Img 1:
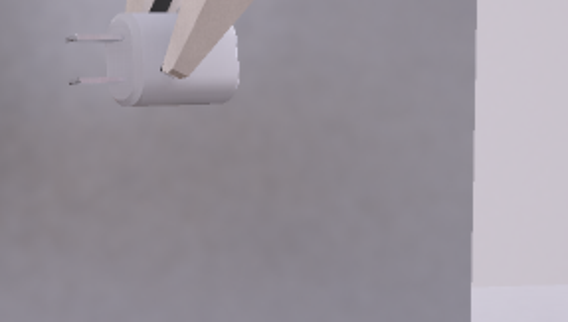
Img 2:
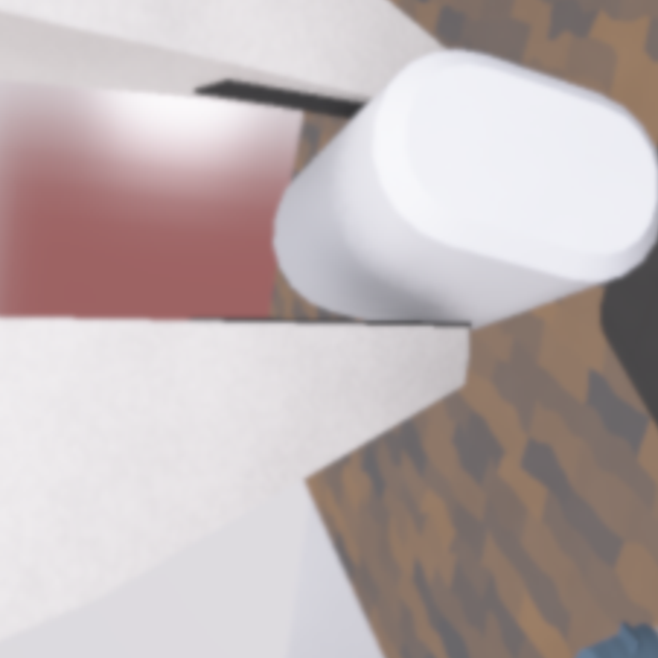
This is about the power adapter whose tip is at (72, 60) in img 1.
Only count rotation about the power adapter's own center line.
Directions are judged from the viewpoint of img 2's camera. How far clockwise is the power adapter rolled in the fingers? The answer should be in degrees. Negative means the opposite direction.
13
